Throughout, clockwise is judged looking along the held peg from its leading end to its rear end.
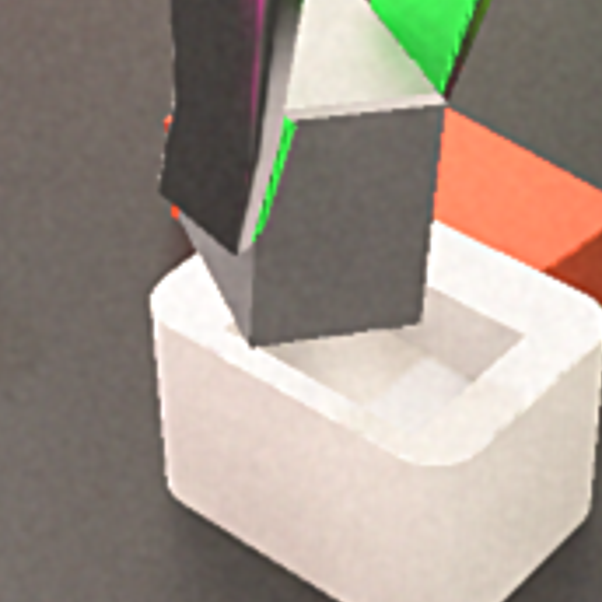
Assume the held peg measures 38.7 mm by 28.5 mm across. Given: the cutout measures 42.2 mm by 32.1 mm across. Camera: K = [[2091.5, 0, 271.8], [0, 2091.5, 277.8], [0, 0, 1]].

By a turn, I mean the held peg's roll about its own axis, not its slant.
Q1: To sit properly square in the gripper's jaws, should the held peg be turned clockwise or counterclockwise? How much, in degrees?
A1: clockwise, 31 deg
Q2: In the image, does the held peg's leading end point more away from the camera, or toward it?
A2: away
